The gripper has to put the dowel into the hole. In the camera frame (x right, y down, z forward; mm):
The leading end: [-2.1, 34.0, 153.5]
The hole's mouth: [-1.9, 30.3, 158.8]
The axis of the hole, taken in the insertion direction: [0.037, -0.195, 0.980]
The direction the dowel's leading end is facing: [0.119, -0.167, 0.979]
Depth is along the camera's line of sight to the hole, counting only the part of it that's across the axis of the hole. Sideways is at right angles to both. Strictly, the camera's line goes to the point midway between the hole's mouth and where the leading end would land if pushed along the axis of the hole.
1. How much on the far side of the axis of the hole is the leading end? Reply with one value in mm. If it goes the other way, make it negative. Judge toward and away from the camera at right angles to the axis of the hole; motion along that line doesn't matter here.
2.6
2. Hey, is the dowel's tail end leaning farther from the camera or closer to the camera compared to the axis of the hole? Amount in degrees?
1° closer
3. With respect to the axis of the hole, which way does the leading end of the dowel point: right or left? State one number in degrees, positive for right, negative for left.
5
